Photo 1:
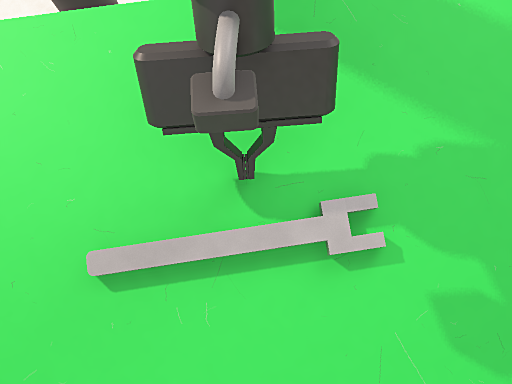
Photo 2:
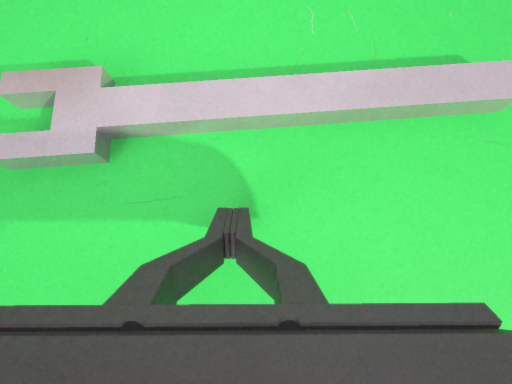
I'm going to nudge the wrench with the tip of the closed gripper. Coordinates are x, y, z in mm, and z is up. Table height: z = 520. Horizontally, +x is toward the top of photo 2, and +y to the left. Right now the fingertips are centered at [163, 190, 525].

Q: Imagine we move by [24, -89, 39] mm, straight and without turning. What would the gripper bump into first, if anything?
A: Nothing

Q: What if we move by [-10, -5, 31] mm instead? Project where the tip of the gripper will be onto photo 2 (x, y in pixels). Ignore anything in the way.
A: [239, 235]
